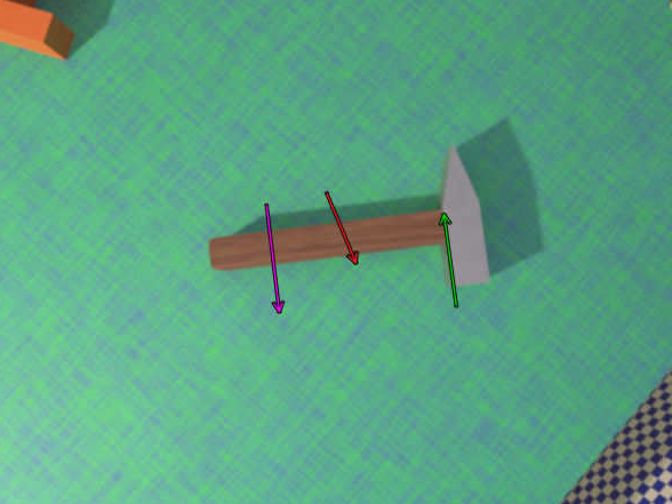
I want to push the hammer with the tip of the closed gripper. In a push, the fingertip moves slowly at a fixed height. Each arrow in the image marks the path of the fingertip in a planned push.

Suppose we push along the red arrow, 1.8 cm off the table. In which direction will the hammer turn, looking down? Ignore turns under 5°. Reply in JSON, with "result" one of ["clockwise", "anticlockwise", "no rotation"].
{"result": "anticlockwise"}

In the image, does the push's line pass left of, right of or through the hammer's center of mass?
Left of it

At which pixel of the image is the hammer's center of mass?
[446, 230]

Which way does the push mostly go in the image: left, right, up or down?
down

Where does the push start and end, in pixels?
From [326, 193] to [355, 262]
